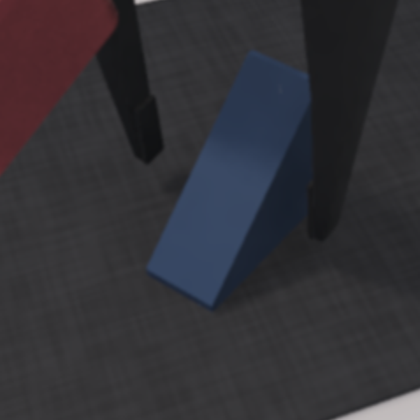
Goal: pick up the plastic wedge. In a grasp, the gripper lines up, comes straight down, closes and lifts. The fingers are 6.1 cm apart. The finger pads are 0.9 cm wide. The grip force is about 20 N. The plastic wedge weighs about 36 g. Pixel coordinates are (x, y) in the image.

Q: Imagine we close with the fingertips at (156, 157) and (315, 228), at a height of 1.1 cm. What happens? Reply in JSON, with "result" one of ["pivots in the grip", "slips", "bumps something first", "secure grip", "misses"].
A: {"result": "secure grip"}
